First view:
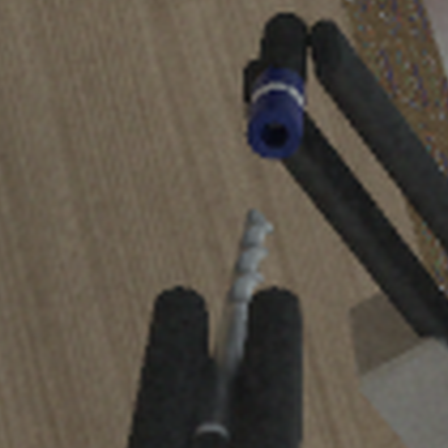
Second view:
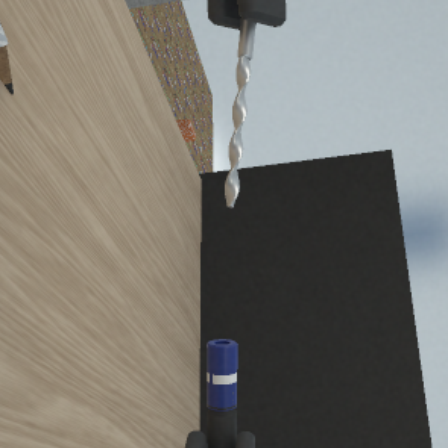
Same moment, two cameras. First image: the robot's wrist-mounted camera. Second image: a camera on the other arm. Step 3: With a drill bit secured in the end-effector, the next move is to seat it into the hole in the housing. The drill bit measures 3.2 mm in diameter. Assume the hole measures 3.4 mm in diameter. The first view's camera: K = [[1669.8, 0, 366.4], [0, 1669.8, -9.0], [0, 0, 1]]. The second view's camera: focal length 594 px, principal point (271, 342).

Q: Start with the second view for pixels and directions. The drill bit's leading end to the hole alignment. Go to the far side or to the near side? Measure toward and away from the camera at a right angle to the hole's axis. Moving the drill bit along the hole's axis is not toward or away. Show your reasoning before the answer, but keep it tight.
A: The second view: leading end at (230, 206), hole at (222, 342)
The first view: leading end at (259, 222), hole at (273, 135)
Let g be the gap along the axis, d the offset away from the second view's camera, and s the offset to the right in the second view
s ≈ 1.8 mm
In the second view it looks 29.3 mm out along the axis: 0.97 g + 0.25 d = 29.3
In the first view it looks 9.1 mm out along the axis: 0.4 g - 0.67 d - 0.63 s = 9.1
Solving: g = 29.6 mm, d = 2.4 mm
Answer: near side

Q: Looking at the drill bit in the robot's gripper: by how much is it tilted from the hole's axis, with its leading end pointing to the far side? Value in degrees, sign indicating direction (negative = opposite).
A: -8

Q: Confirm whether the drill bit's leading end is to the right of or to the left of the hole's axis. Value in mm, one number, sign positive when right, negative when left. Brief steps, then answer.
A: Leading end at (230, 206), hole at (222, 342)
Gap along the axis ≈ 29.6 mm
Pushed straight in, it lands at (229, 339)
Its miss has a component of 7.8 px right
Scale that way ≈ 4.46 px/mm
Offset = 7.8 / 4.46 = 1.7 mm
Answer: 1.7

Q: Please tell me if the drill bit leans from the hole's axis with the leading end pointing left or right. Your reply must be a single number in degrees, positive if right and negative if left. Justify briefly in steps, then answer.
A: Leading end at (230, 206)
30 mm back along its center line: (244, 62)
If it were straight, that would be at (230, 55)
The difference has a component of 14.3 px right
At about 4.86 px/mm, that's 14.3 / 4.86 = 2.9 mm
Its back end leans asin(2.9 / 30) = 6° that way, so its leading end points left
Answer: -6
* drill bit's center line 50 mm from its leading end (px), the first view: (218, 412)
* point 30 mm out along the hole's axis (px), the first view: (260, 249)
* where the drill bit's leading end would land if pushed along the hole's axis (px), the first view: (273, 112)

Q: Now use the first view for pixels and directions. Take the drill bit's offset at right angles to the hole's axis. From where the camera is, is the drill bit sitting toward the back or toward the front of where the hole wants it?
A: front

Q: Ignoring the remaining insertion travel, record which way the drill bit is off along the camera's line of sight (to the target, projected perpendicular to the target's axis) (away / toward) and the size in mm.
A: Toward, 3.0 mm
